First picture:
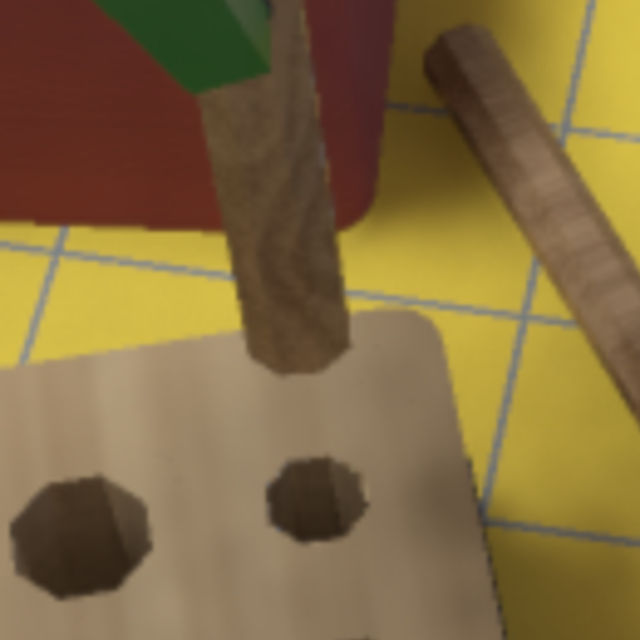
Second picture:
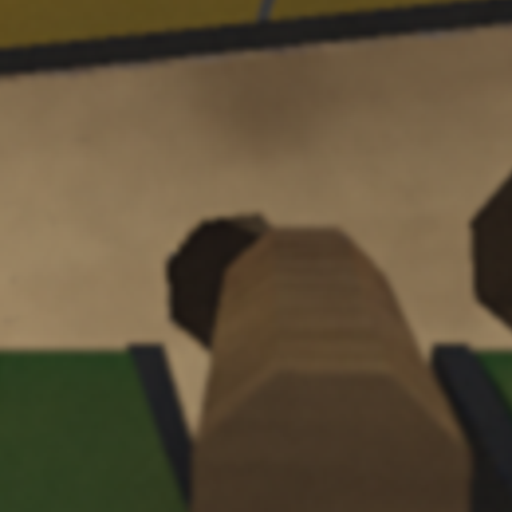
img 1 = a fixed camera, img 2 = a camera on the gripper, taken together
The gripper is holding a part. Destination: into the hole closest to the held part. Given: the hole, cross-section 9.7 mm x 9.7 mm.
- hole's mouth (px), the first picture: [315, 498]
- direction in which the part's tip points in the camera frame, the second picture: [0.18, -0.17, 0.97]
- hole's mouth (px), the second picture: [235, 284]
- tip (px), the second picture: [304, 304]
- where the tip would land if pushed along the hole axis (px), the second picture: [228, 268]
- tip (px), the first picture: [299, 337]
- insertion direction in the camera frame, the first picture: [-0.02, 0.45, 0.89]
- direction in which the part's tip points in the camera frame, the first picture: [0.01, 0.60, 0.80]

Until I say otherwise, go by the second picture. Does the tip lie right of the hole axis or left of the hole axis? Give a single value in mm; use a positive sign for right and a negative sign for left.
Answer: -0.5

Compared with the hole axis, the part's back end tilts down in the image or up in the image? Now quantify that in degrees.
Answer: down, 1°

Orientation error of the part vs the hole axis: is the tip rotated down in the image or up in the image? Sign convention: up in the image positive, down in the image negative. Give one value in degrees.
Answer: 1

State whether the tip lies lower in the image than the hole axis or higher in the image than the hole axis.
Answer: higher

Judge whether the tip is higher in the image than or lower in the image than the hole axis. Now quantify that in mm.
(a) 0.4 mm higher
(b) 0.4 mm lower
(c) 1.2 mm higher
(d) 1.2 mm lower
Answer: c
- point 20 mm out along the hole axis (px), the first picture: [295, 389]

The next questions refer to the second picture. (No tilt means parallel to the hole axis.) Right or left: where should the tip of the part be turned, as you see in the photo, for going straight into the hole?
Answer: left
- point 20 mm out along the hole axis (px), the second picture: [288, 311]
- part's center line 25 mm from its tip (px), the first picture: [263, 129]
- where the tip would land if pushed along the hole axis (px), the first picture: [327, 492]
